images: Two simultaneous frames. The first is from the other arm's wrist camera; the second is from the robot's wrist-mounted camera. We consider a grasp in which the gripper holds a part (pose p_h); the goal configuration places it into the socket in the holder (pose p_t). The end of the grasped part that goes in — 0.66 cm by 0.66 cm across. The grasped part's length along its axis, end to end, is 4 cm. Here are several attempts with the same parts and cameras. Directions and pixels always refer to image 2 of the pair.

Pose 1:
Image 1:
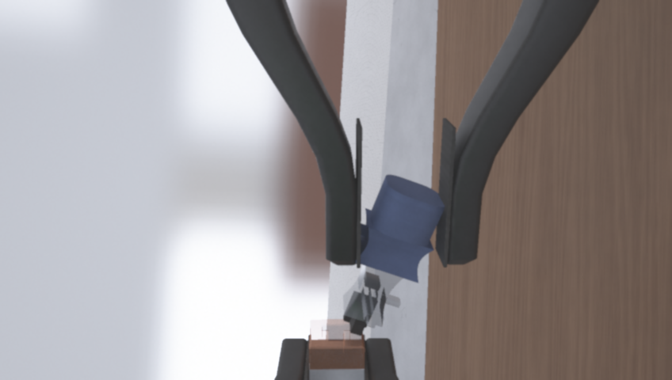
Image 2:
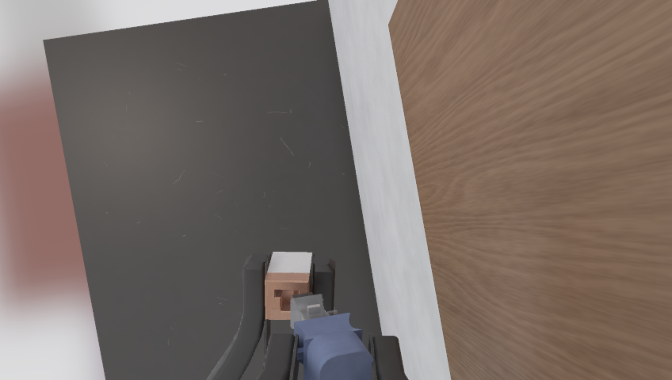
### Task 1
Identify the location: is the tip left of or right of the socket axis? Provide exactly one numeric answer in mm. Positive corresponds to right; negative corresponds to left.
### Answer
4.7
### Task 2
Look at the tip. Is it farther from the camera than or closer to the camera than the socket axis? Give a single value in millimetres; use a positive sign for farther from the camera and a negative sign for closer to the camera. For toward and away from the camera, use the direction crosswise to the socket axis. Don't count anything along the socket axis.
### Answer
-0.9
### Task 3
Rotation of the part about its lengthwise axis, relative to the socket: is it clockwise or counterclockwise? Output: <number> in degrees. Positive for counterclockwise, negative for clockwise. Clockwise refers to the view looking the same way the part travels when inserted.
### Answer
0
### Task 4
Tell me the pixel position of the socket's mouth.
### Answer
[286, 301]
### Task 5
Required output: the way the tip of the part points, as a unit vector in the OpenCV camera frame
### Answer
[-0.34, -0.29, 0.89]
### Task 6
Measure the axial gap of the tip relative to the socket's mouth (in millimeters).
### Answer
1.2

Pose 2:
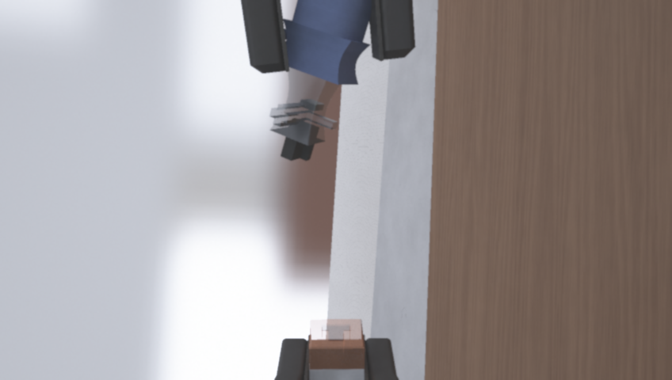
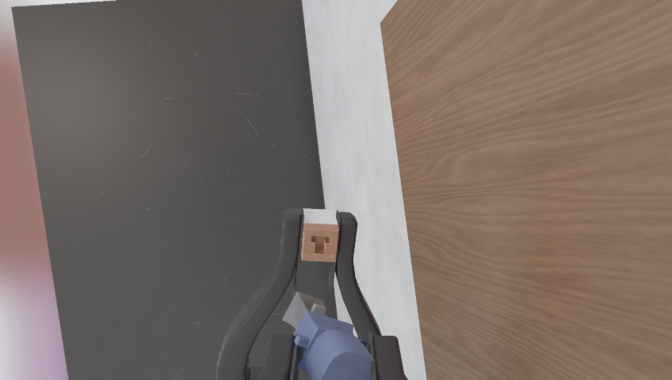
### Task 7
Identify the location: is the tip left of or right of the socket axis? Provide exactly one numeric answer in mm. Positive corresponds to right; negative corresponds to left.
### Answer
-10.2
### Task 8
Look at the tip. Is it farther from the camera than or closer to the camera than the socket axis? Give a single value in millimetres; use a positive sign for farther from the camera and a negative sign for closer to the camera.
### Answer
-2.3
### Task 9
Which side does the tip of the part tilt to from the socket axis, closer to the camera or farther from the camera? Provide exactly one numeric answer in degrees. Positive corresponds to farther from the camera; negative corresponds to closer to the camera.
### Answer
-4
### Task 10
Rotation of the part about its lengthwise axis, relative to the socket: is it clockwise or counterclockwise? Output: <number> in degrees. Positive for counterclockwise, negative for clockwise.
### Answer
-24
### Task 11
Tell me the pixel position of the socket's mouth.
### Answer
[320, 245]
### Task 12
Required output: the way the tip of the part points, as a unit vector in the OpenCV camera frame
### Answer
[-0.38, -0.31, 0.87]
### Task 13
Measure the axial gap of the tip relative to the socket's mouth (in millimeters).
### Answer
46.9
